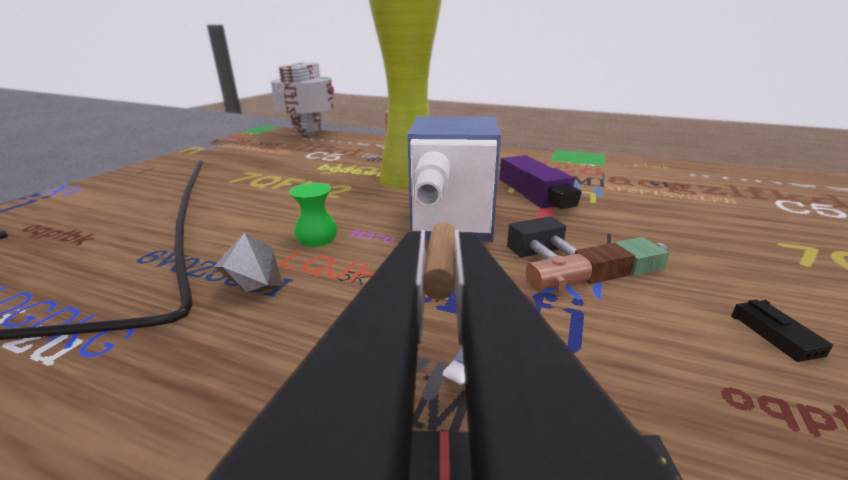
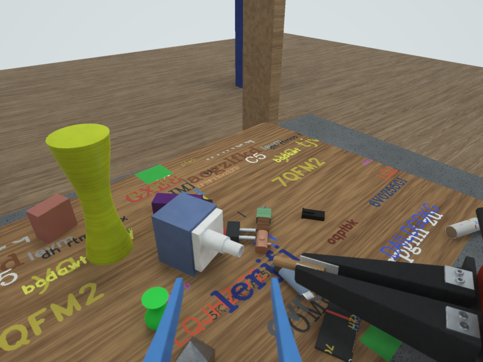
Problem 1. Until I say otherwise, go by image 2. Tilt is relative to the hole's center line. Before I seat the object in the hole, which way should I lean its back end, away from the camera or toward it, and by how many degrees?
Away from the camera, by 7 degrees.

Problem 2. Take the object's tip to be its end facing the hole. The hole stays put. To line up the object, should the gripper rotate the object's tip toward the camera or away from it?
Rotate the tip 7° toward the camera.

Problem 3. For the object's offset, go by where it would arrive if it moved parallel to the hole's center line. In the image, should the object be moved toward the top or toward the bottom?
Bottom

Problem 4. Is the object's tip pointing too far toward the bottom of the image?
Yes

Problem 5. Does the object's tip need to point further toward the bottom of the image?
No

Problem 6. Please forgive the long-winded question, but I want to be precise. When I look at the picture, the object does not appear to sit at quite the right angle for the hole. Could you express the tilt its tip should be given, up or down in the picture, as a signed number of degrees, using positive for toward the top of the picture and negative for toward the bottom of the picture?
+7°

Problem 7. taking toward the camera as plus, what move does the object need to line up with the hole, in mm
+7.4 mm

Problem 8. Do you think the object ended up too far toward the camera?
No

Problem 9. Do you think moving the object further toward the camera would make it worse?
No
